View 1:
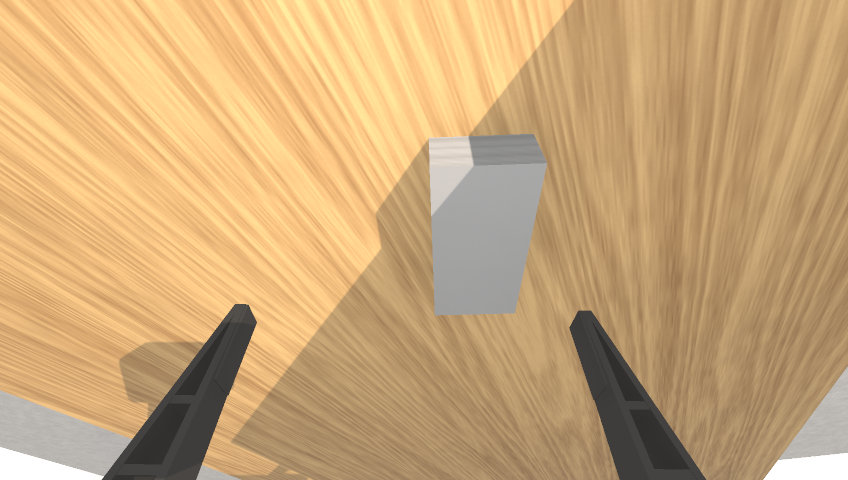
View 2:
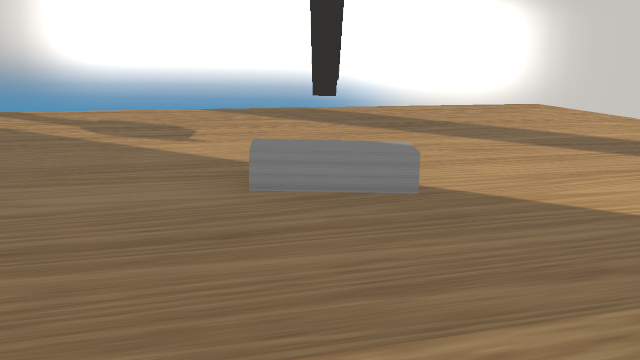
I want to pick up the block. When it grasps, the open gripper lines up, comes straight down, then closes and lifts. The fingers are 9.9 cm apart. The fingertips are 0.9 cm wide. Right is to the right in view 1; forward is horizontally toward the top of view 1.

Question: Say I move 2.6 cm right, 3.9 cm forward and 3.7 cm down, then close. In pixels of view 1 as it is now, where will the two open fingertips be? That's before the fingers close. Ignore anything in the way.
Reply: (337, 138) and (654, 147)

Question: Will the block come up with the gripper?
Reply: Yes.
